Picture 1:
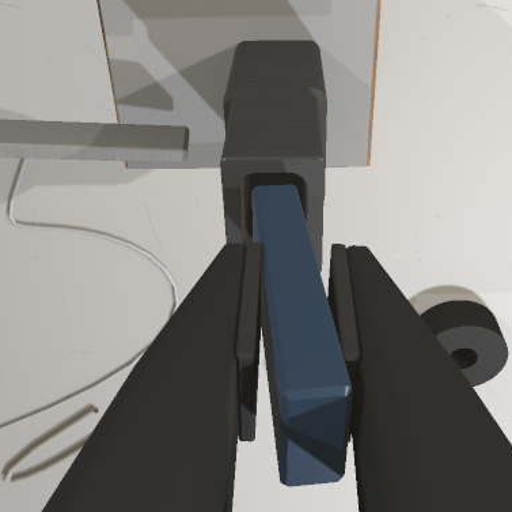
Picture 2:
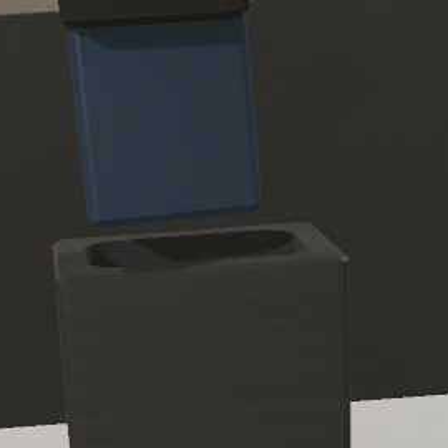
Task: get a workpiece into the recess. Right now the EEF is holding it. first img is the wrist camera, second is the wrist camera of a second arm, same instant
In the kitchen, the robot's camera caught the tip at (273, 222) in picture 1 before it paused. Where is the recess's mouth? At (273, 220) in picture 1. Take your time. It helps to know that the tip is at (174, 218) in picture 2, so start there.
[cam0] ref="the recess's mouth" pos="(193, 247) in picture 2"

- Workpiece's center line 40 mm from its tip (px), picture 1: (305, 390)
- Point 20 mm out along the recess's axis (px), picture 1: (271, 290)
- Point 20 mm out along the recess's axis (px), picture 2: (183, 36)
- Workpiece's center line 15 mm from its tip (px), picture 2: (158, 59)
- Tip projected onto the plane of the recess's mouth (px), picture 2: (175, 248)
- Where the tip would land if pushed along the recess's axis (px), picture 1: (274, 213)

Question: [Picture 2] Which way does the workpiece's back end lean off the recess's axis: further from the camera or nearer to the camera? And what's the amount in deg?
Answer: Further, 7 deg

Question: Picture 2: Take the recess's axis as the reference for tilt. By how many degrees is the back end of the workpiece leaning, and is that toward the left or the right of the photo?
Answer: 3°, toward the left.
